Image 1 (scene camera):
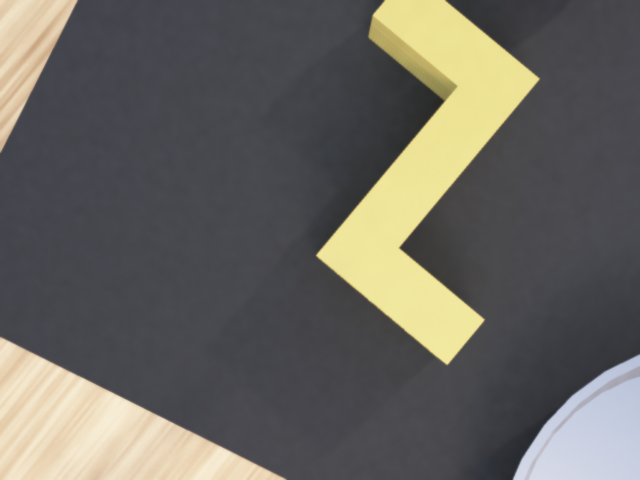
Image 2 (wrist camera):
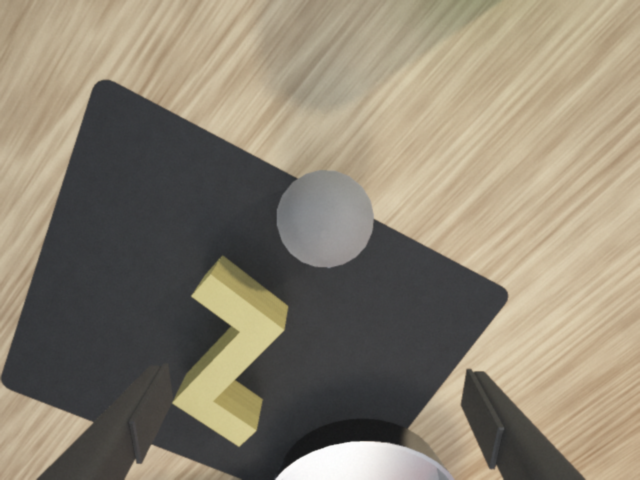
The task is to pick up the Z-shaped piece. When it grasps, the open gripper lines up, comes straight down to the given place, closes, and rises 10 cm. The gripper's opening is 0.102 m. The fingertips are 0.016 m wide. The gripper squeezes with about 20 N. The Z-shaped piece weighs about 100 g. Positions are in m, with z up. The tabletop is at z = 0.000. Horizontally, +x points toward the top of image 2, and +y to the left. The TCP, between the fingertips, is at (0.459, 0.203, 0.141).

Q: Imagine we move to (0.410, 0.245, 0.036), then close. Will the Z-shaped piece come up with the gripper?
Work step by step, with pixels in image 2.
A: Open fingertips: (174, 333) and (333, 336)
Their height above the table: 0.036 m
Way in: clear.
Between the pads: nothing. They close 0.005 m short of it.
Answer: No.
